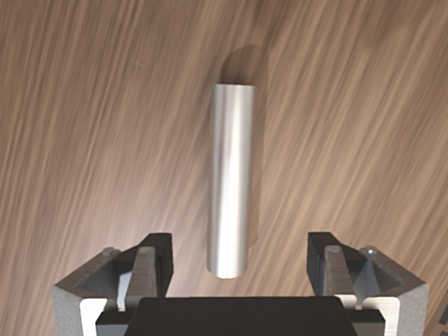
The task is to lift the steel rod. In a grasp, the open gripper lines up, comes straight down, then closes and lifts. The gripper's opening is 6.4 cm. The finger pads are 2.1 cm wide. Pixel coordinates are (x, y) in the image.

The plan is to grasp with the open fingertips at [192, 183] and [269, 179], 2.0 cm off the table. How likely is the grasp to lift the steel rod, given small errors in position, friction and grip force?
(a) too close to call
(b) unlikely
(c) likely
a
